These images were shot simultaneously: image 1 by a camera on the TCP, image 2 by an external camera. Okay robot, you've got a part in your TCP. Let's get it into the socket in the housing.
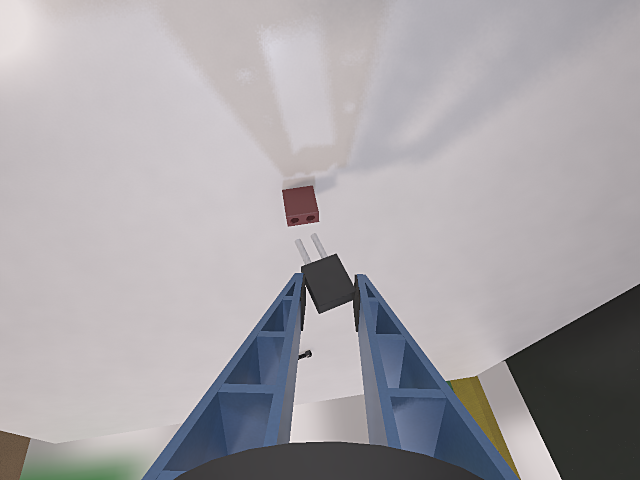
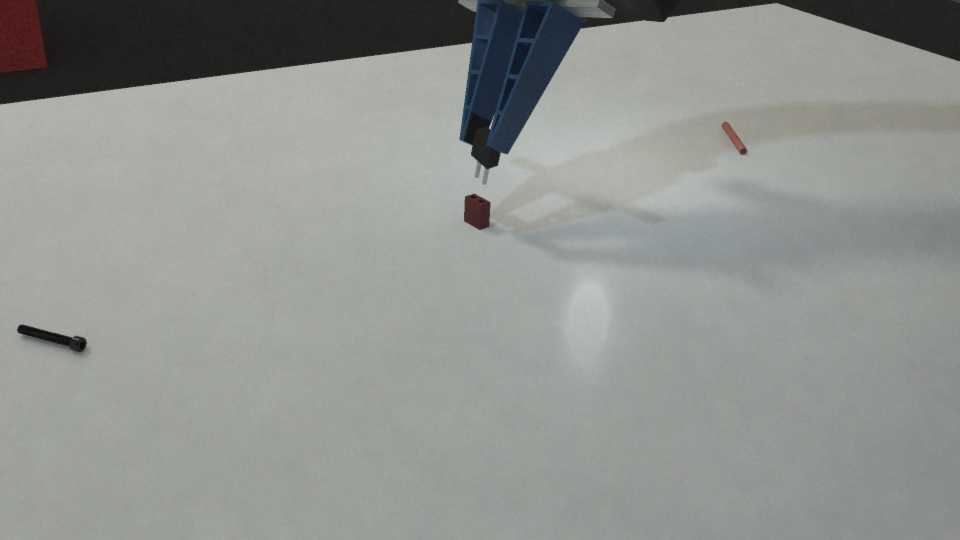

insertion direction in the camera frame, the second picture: [-0.05, 0.87, 0.49]
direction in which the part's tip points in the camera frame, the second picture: [-0.16, 0.73, 0.66]
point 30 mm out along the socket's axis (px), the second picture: (479, 156)

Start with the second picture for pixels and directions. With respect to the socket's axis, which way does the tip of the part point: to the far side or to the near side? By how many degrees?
far side, 12.4 deg

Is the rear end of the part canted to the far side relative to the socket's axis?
no
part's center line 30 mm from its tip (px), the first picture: (332, 292)

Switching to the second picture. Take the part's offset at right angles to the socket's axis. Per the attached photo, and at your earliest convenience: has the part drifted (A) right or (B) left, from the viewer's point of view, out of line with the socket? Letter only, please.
A

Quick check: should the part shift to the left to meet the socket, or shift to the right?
It should shift to the left.
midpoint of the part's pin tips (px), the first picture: (305, 238)
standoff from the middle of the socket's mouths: 12.8 mm
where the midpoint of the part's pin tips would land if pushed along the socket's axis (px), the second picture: (479, 197)
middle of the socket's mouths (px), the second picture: (477, 198)
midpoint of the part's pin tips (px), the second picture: (480, 179)
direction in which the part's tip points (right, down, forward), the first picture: [-0.40, -0.78, 0.49]
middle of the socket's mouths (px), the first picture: (303, 219)

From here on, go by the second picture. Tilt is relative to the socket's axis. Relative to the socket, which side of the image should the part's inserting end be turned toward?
Right

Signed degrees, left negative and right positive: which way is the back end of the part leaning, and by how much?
+6.7°
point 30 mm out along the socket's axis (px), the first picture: (312, 271)

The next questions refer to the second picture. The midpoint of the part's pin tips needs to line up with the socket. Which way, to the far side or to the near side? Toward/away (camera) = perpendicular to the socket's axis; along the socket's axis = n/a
near side

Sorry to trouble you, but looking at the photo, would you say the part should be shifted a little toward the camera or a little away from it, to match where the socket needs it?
toward
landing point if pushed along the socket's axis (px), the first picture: (301, 217)
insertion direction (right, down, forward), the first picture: [-0.17, -0.81, 0.56]

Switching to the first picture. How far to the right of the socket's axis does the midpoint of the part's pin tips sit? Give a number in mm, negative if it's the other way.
-0.4

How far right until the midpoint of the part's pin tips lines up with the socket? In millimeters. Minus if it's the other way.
0.4
